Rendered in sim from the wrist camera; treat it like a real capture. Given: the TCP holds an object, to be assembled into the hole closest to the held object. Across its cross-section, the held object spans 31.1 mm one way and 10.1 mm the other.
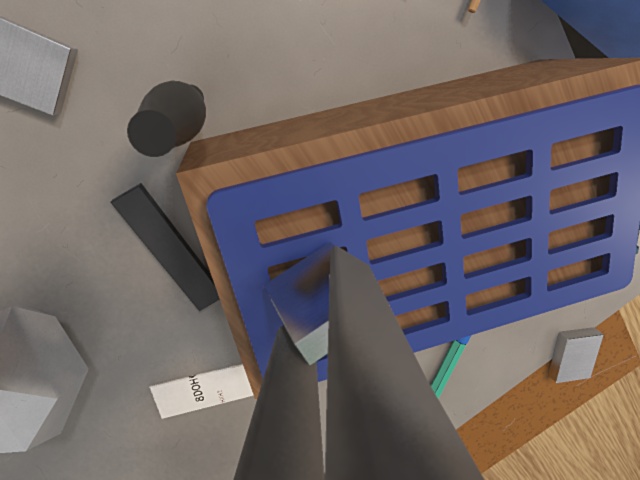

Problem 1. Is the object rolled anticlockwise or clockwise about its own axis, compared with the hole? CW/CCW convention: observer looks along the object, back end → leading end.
anticlockwise
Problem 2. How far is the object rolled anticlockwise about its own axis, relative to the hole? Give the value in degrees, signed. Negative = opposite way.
+16
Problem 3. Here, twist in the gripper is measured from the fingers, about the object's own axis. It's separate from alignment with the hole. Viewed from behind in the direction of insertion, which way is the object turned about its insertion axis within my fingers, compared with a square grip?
Clockwise
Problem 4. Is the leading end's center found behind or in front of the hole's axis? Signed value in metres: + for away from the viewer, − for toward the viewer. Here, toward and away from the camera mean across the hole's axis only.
-0.0015
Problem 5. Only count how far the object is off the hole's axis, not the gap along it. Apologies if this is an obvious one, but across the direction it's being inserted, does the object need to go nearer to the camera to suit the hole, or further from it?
further
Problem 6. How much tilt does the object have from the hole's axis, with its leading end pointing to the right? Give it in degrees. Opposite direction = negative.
-9
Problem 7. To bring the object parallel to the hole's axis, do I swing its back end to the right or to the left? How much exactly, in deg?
9 degrees left
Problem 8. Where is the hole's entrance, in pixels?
[309, 269]
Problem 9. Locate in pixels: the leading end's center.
[303, 272]
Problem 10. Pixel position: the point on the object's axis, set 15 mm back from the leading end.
[316, 289]
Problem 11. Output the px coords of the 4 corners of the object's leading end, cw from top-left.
[262, 285], [330, 240], [341, 260], [275, 304]
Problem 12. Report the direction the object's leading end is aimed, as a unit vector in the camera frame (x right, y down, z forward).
[-0.34, -0.33, 0.88]
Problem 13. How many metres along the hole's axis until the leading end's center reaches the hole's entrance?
0.0035 m
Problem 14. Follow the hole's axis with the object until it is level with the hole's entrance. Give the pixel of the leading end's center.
[301, 268]
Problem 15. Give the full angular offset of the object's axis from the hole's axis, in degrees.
9
